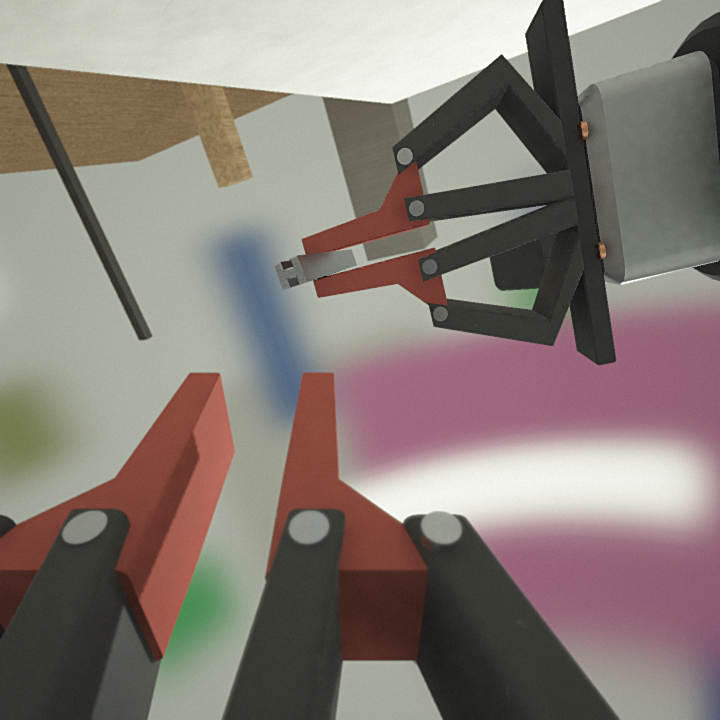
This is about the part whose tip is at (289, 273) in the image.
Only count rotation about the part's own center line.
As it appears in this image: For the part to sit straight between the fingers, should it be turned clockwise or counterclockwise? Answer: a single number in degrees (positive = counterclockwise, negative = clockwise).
-5.0
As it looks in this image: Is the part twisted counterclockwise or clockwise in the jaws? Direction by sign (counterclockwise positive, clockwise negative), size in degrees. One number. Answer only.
5.0
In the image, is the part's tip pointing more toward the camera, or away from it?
Toward
